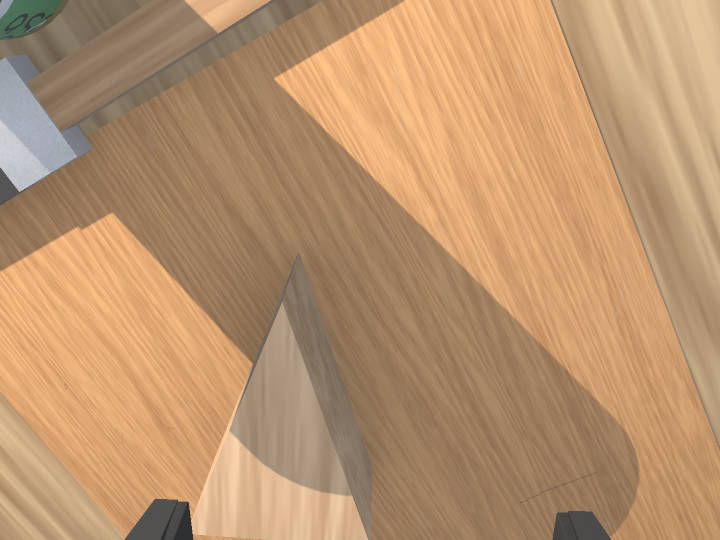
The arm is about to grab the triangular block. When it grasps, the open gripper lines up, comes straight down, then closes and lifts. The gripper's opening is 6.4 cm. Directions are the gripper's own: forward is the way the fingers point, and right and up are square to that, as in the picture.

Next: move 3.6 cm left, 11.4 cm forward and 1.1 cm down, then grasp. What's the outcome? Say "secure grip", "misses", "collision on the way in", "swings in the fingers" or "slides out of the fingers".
secure grip

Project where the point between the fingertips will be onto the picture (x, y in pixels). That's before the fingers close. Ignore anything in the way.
(273, 303)

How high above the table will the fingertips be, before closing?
2.4 cm
